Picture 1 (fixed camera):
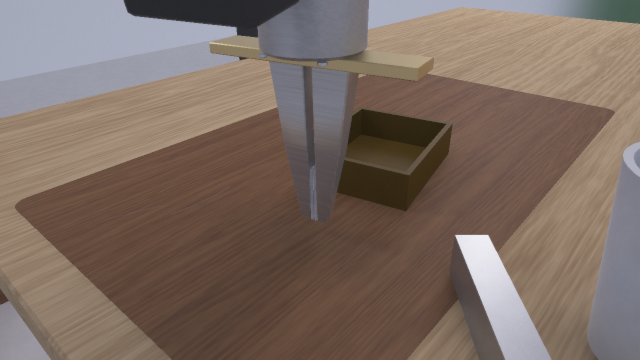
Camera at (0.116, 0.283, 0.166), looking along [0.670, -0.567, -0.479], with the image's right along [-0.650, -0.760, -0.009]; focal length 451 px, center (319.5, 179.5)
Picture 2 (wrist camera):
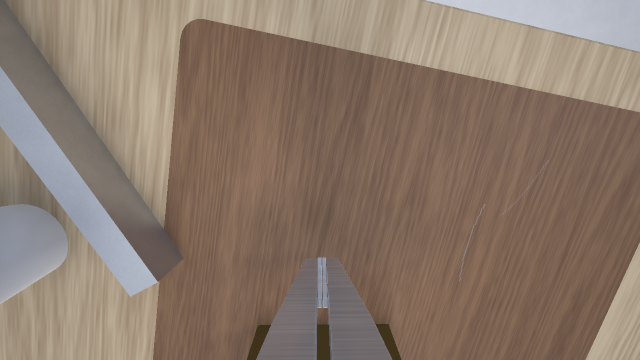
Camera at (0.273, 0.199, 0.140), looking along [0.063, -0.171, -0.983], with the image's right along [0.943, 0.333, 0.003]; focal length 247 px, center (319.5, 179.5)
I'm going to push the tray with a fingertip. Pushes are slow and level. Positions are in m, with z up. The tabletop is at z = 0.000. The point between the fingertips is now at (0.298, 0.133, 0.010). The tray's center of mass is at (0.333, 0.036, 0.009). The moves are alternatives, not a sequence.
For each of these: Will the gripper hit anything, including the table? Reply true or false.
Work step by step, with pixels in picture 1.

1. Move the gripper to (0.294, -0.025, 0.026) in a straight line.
Path of the gripper's tip: (315, 218) to (469, 131)
Height above the table: 0.010 m to 0.026 m
After 0.051 m, a finger hits the tray at (361, 164).
Answer: true

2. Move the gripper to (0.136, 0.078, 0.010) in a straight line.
Path of the gripper's tip: (315, 218) to (638, 322)
Height above the table: 0.010 m to 0.010 m
After 0.074 m, a finger hits the steel bar at (456, 237).
Answer: true
